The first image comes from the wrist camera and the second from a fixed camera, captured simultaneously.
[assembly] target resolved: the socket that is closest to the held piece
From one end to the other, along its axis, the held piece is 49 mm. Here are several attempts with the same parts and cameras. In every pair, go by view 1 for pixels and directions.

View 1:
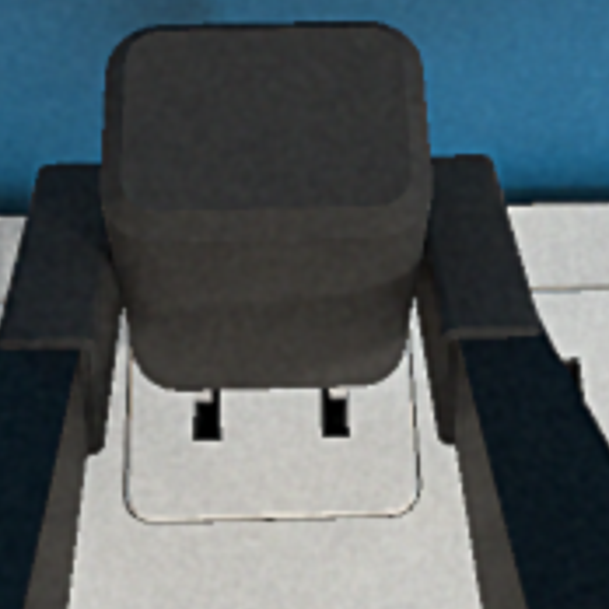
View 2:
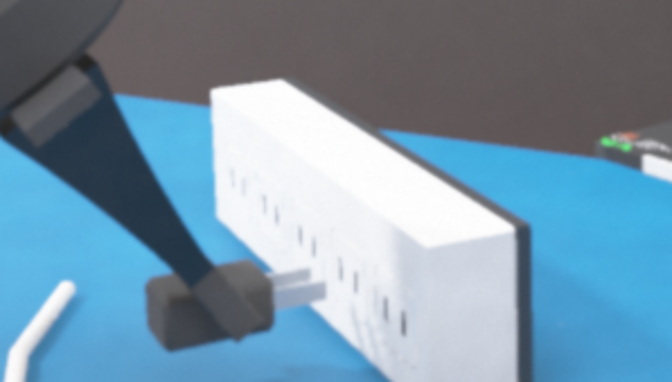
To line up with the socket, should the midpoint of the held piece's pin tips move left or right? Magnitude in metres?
0.000 m

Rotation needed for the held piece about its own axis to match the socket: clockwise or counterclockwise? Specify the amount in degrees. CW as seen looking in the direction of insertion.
0 deg

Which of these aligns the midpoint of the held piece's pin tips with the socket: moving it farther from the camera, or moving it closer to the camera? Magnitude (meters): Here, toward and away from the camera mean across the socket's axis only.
0.000 m

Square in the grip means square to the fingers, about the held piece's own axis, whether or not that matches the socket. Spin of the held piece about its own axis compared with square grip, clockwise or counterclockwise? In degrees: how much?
0 deg

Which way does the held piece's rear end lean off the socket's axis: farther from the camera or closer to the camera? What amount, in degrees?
0 deg

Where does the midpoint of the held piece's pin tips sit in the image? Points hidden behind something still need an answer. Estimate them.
(270, 368)

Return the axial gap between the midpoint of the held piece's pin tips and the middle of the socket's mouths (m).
0.009 m

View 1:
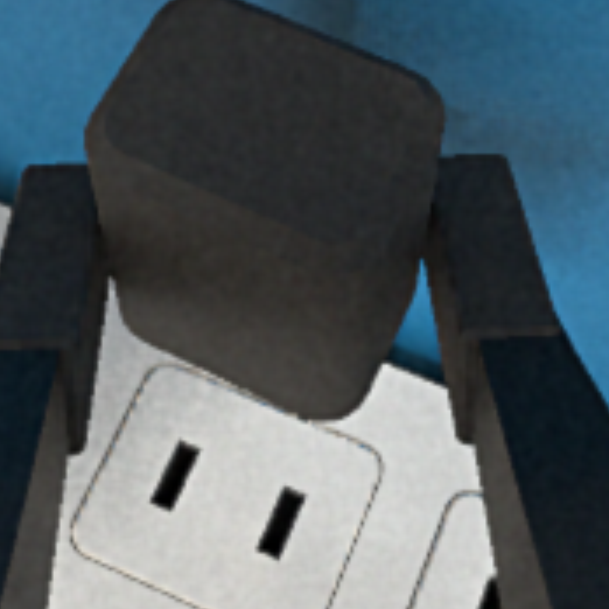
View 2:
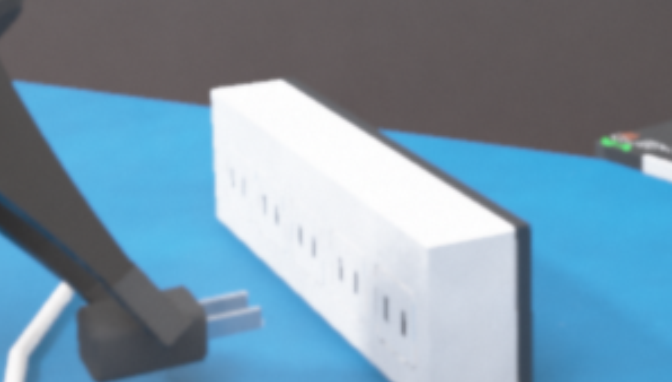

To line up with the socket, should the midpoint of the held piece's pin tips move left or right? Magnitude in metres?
Left, 0.005 m

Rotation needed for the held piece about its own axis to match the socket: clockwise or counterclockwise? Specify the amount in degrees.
Counterclockwise, 3 deg

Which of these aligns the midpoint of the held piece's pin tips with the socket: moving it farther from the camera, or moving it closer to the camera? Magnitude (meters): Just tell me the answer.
Closer, 0.004 m

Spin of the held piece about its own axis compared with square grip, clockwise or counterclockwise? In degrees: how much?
Clockwise, 28 deg

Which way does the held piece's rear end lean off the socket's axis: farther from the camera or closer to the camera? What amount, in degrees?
0 deg

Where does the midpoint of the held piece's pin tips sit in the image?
(269, 370)

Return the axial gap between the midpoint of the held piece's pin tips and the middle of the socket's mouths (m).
0.029 m

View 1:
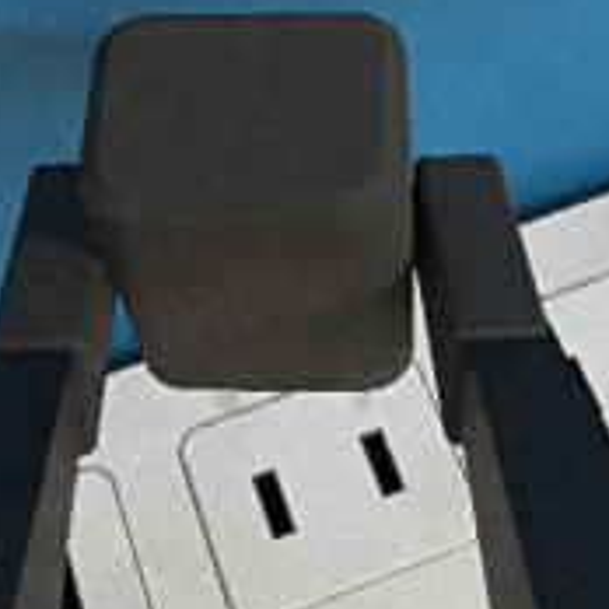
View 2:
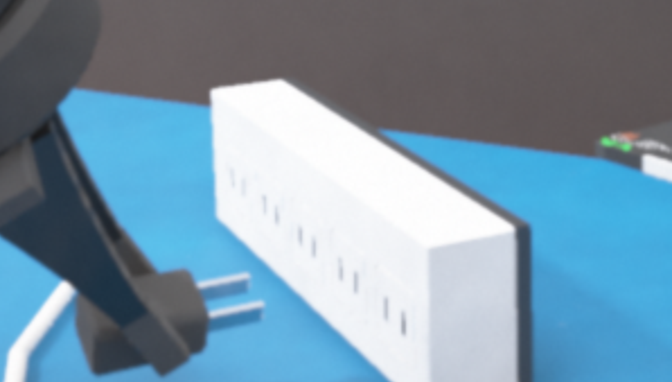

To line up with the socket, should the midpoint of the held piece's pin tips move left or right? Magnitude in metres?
Right, 0.002 m

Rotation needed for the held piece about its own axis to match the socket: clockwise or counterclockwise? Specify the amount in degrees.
Counterclockwise, 22 deg

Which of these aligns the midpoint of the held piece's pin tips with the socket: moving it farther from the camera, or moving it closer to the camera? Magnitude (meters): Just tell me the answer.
0.000 m

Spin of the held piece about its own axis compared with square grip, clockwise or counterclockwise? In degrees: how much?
Clockwise, 4 deg

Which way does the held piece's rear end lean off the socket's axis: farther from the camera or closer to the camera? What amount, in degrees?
0 deg

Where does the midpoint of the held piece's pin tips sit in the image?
(296, 380)

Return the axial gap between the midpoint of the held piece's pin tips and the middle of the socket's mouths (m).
0.030 m

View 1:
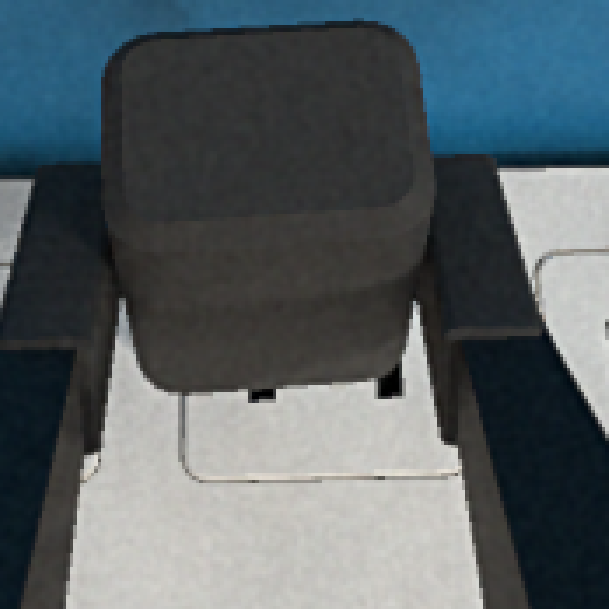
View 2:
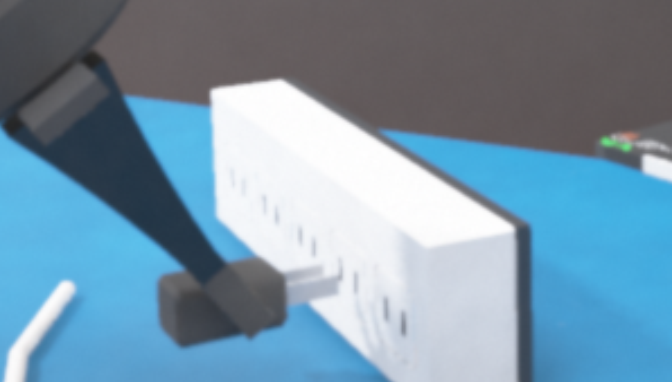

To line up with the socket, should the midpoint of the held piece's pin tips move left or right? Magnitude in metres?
Right, 0.005 m

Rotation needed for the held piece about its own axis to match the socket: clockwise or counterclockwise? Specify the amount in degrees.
Clockwise, 3 deg

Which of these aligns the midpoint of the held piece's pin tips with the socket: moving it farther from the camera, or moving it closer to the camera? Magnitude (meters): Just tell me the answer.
Farther, 0.003 m

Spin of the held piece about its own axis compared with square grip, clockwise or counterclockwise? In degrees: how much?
Counterclockwise, 3 deg

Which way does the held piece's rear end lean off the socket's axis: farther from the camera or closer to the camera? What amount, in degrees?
0 deg

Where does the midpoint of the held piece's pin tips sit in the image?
(269, 364)

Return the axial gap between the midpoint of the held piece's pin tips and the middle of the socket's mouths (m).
0.007 m

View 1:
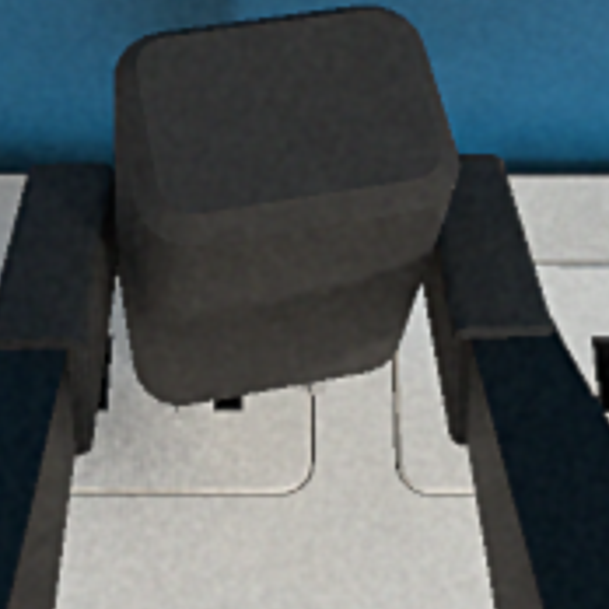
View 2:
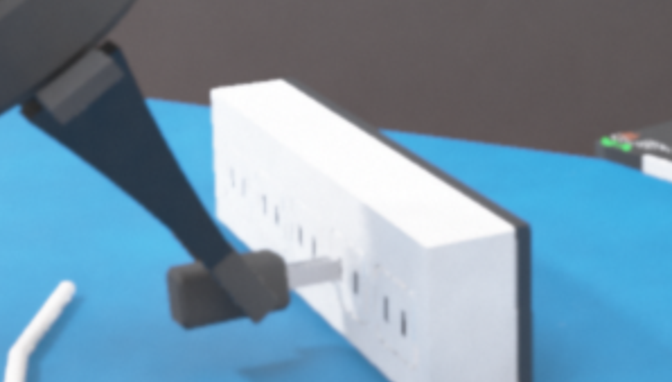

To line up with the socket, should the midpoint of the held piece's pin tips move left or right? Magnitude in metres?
Left, 0.008 m

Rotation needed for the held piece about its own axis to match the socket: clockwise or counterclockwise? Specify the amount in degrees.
Clockwise, 13 deg

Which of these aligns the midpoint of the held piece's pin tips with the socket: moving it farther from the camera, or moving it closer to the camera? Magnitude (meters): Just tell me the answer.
Farther, 0.002 m

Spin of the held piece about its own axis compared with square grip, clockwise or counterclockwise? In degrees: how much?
Counterclockwise, 11 deg

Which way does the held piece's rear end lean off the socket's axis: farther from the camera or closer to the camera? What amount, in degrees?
Farther, 1 deg

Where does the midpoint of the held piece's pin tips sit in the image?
(245, 376)

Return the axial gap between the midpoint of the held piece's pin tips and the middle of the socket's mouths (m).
0.001 m
